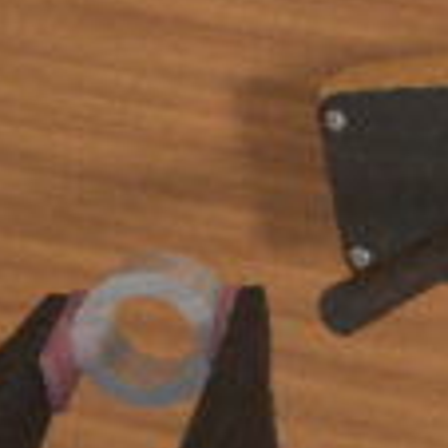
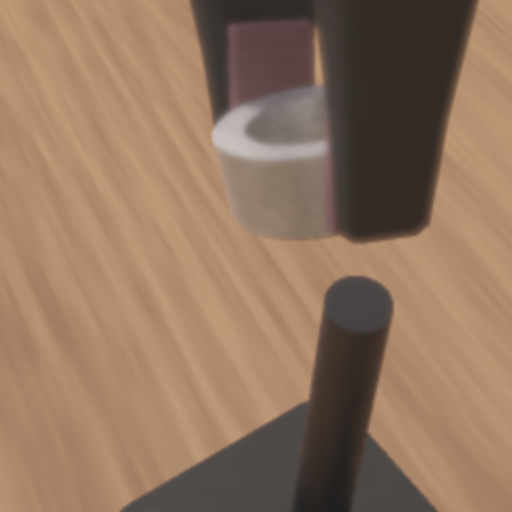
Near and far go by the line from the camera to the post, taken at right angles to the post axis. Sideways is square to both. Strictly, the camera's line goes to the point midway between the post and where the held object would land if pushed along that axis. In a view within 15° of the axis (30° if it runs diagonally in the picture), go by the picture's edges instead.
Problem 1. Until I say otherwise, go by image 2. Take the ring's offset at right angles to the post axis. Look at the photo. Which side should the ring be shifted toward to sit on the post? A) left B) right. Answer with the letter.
B
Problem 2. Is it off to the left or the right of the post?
left
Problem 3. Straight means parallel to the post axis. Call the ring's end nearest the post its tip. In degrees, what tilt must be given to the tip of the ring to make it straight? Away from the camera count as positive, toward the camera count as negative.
+26.4°
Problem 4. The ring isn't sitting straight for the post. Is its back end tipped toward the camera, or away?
Away
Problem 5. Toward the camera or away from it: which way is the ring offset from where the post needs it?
Toward
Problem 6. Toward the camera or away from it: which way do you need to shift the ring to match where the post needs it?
Away
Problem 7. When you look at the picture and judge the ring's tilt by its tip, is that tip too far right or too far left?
The tip is too far right.
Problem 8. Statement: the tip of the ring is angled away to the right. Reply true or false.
true
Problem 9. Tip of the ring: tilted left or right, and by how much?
Right by 19.6°
